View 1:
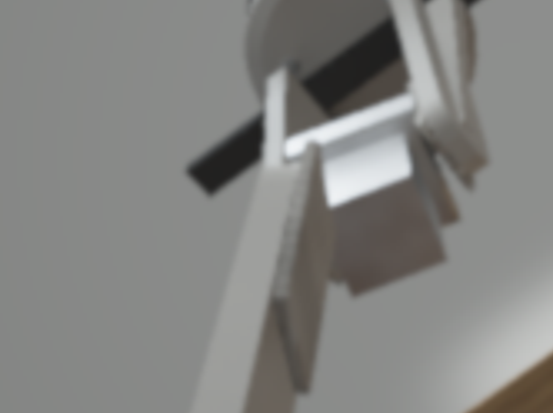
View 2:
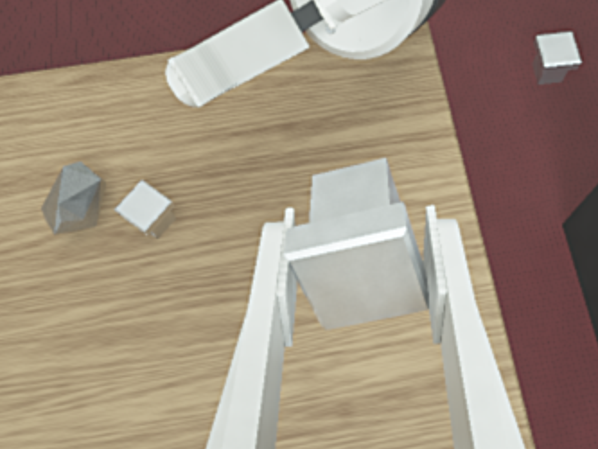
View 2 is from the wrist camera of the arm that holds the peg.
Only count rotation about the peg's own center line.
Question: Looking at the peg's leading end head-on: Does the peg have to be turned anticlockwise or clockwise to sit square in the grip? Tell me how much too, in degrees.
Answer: 16° anticlockwise
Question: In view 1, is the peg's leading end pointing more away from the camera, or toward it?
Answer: Toward
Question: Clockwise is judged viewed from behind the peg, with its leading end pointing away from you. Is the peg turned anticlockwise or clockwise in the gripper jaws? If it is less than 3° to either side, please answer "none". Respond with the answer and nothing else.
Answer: Anticlockwise
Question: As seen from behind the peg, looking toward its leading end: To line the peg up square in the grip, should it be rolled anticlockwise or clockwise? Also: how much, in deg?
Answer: 16° clockwise
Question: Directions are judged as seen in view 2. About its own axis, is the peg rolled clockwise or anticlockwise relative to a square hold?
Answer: Anticlockwise
